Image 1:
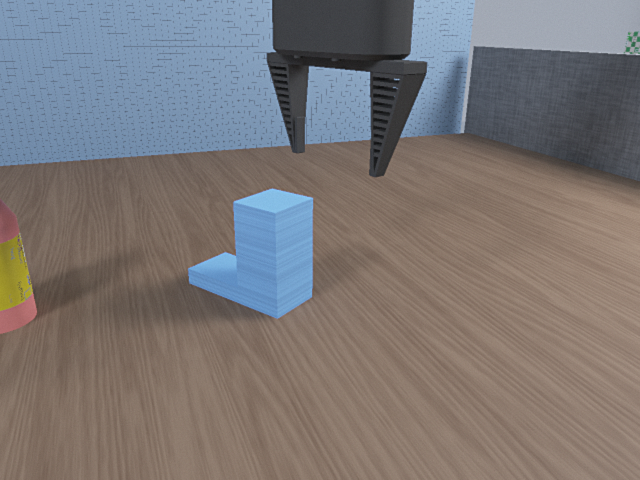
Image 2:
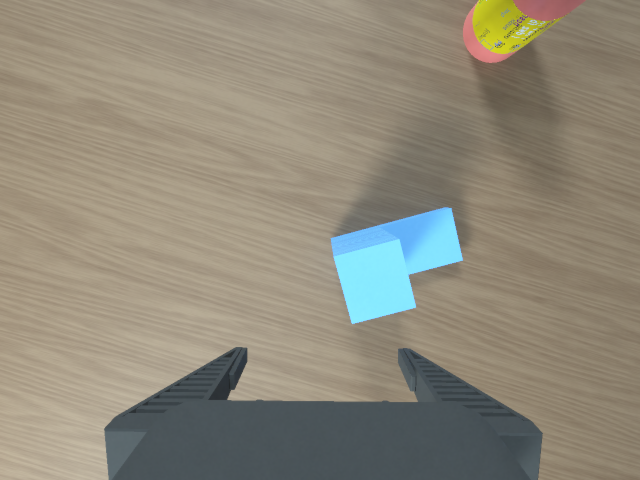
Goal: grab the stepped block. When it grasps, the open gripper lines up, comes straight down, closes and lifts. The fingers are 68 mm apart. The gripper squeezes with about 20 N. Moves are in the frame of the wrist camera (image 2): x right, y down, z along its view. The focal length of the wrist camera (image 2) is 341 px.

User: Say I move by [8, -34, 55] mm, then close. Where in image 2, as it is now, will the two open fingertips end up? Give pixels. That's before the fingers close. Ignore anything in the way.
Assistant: [279, 268] and [389, 269]

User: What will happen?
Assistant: A finger hits the stepped block on the way in.

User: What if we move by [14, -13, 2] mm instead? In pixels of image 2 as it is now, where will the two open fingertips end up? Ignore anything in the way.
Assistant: [279, 323] and [427, 324]

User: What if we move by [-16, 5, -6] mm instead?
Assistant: [207, 371] and [364, 372]
